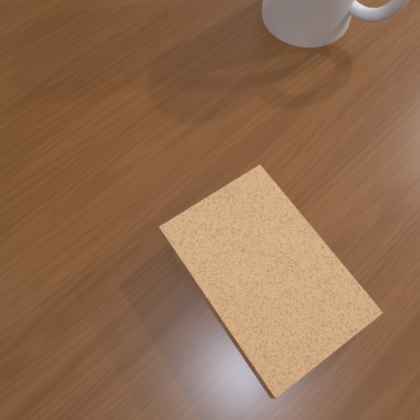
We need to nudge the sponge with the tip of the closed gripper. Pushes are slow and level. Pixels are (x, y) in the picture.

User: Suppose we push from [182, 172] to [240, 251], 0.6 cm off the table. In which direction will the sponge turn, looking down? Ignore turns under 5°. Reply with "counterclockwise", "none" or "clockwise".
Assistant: none
